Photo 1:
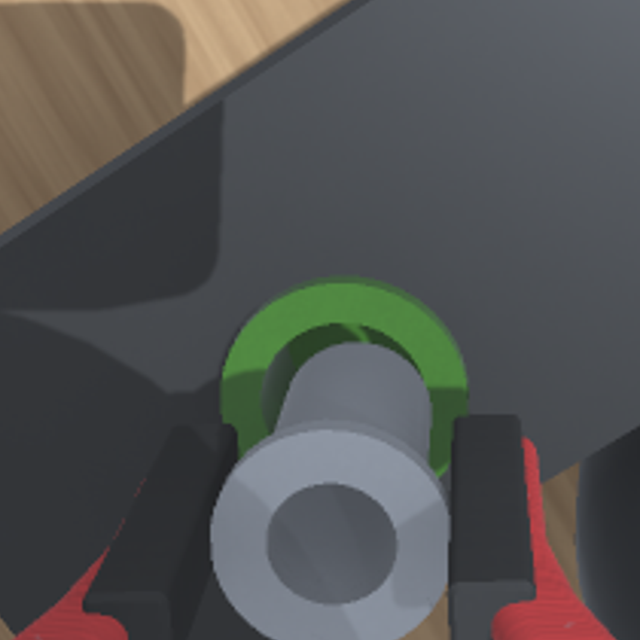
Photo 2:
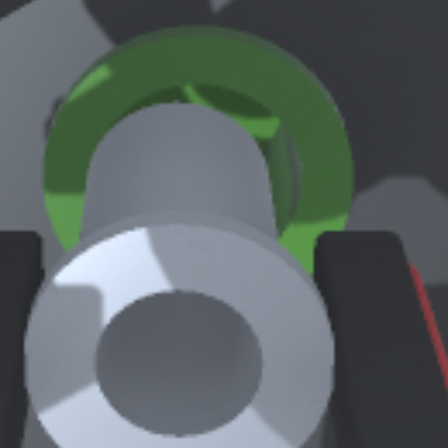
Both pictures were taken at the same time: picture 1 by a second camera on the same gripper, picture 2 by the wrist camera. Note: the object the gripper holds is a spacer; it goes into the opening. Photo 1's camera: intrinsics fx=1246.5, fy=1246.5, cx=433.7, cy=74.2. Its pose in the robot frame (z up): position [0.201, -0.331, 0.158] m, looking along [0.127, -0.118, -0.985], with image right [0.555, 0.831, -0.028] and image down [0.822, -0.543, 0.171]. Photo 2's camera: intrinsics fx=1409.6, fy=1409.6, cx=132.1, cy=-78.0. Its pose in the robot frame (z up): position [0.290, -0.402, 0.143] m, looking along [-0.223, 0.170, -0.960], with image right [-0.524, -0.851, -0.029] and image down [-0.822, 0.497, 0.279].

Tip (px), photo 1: (358, 411)
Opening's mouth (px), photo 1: (343, 402)
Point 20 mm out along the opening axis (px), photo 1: (322, 494)
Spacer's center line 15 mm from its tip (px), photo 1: (344, 480)
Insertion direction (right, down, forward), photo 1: [0.03, -0.17, 0.98]
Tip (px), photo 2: (178, 186)
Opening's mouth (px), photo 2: (197, 181)
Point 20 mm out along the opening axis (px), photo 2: (201, 305)
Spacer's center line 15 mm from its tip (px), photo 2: (178, 278)
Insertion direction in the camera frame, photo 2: [0.03, -0.28, 0.96]
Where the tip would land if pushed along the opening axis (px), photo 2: (178, 177)
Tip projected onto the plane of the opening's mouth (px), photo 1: (359, 404)
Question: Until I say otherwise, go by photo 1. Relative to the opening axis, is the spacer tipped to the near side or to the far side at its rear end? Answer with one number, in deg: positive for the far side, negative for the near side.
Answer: 0.0
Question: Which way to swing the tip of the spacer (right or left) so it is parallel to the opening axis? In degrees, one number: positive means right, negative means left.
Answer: 0.0
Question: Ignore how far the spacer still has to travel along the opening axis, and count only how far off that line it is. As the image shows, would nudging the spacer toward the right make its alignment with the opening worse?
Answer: Yes
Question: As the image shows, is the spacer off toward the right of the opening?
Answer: Yes
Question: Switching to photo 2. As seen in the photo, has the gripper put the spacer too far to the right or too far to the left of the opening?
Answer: It has put it too far to the left.
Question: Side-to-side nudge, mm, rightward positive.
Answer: 1.7 mm
